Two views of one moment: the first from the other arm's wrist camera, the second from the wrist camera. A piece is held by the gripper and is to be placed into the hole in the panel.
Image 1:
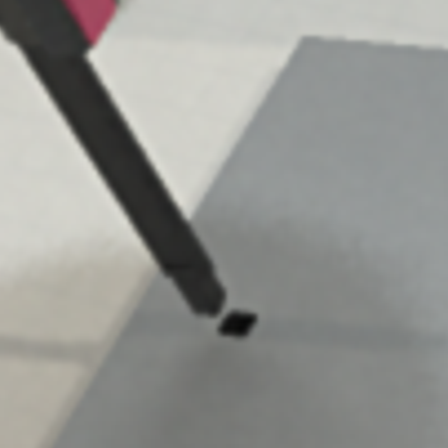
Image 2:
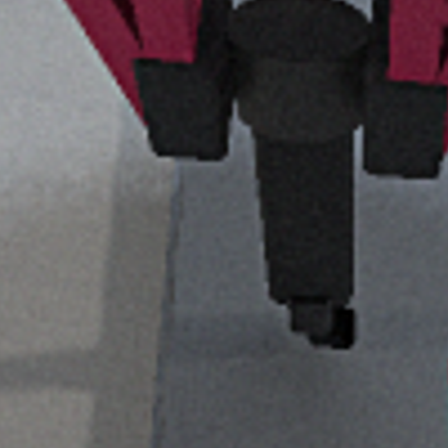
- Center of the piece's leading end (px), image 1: (212, 306)
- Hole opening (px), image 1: (237, 323)
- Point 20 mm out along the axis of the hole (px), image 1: (204, 209)
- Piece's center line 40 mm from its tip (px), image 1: (81, 97)
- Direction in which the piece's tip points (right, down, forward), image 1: [0.32, 0.63, 0.70]
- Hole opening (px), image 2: (332, 326)
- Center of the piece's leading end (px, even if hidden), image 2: (312, 316)
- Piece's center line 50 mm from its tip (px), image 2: (302, 115)
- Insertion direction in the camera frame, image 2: [-0.14, 0.46, 0.88]
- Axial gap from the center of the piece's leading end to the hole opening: 4 mm
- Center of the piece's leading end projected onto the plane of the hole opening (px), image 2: (307, 333)
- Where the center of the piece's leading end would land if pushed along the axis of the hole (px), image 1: (218, 326)
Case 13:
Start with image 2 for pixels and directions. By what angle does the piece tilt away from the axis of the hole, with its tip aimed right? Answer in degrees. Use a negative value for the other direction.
5
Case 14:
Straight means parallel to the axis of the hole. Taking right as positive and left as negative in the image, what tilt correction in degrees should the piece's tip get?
-5°
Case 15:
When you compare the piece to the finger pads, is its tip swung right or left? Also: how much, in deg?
0 deg
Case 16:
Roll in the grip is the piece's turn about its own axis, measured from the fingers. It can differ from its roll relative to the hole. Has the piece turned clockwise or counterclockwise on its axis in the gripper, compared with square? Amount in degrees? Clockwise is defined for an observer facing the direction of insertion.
Hard to tell from this view: somewhere between 10 deg clockwise and 18 deg counterclockwise. I'd look again from closer, or from another side.
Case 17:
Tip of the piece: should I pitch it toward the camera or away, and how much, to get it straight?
Toward, 11°
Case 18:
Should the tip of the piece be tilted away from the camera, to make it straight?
No
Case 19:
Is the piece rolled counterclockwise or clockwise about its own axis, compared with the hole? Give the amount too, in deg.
Unclear from this view: probably between 10 deg clockwise and 18 deg counterclockwise. A closer look or another angle would help.
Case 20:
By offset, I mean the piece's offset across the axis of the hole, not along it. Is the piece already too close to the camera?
Yes
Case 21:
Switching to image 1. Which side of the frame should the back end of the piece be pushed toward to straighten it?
Right
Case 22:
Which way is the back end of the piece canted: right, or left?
It's canted left.
